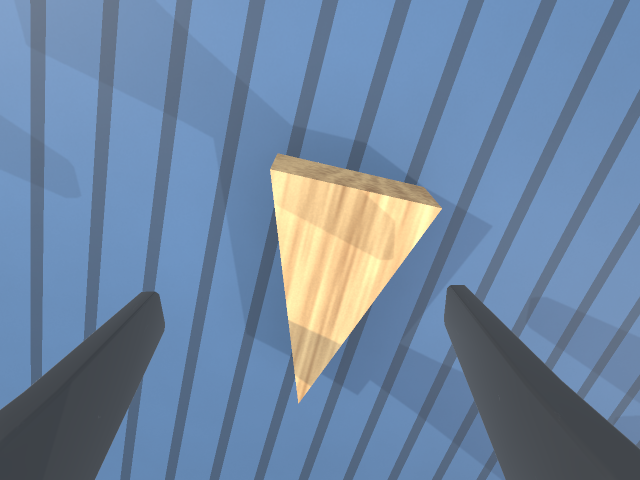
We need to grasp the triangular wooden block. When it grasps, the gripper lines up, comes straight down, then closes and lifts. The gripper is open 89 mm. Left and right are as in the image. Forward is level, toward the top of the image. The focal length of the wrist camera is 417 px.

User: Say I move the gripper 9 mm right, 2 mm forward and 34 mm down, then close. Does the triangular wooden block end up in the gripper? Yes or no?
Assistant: Yes

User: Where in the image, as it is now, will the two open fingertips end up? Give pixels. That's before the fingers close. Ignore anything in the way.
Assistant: [213, 257] and [443, 252]
